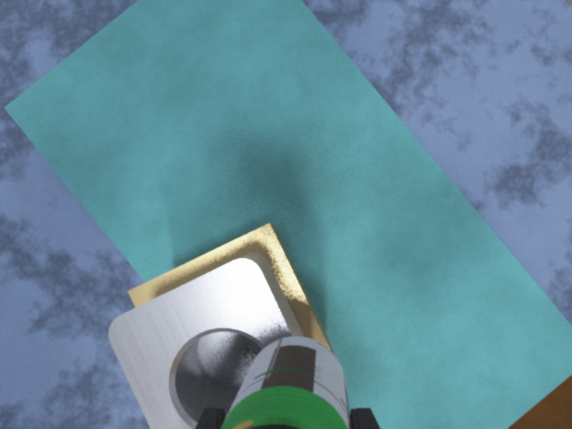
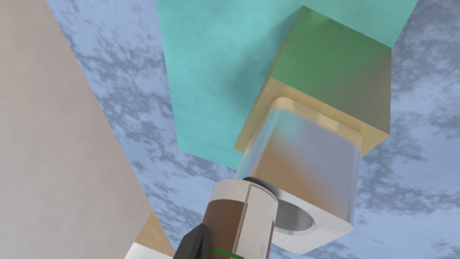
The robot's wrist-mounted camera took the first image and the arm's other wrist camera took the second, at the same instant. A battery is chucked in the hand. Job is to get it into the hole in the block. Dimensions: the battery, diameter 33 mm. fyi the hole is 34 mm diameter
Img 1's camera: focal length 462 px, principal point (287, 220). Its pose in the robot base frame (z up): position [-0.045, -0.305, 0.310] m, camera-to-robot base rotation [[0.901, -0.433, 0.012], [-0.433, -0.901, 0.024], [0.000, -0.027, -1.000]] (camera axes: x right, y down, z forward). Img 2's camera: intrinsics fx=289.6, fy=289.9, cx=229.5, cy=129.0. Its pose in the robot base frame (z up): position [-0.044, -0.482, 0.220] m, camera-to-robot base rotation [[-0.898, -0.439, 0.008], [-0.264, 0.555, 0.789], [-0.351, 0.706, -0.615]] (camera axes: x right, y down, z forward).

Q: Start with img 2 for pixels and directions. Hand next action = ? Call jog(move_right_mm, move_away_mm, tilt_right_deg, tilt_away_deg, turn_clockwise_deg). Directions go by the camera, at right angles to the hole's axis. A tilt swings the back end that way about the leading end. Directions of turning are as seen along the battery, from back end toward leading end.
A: jog(19.9, 15.4, -5, -1, 0)
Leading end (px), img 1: (296, 384)
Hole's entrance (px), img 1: (223, 382)
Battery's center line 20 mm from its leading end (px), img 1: (292, 410)
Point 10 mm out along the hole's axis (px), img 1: (219, 392)
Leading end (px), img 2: (244, 196)
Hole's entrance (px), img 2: (279, 217)
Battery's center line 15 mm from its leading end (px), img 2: (237, 225)
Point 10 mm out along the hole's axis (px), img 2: (274, 234)
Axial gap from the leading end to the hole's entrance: 3.7 mm
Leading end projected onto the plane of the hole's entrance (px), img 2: (247, 190)
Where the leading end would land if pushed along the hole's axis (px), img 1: (296, 381)
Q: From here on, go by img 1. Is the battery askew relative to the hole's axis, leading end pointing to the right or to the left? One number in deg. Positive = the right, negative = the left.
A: +4
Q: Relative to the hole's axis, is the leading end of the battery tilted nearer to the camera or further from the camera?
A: Nearer
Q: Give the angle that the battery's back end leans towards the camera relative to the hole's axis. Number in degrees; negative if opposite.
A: -3
